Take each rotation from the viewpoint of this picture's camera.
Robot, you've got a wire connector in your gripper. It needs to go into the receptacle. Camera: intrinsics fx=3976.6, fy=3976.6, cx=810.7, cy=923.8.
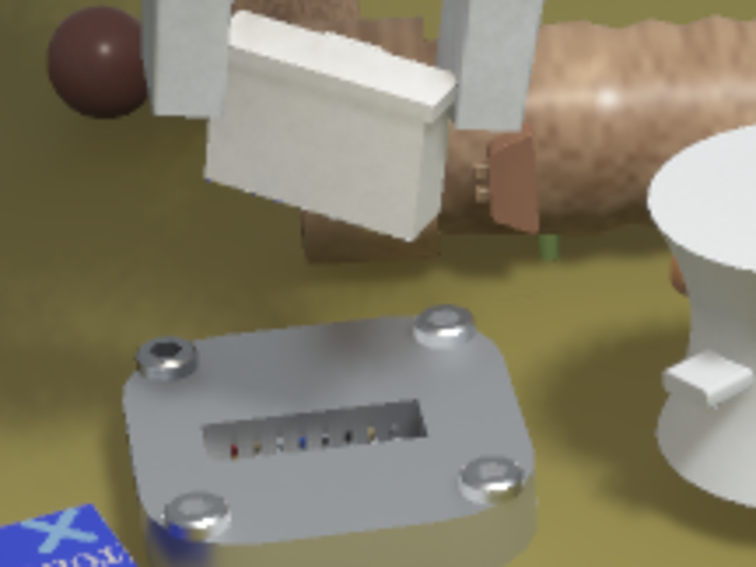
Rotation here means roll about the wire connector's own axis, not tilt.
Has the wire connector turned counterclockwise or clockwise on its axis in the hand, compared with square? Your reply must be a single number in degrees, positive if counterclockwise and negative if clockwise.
-30.5
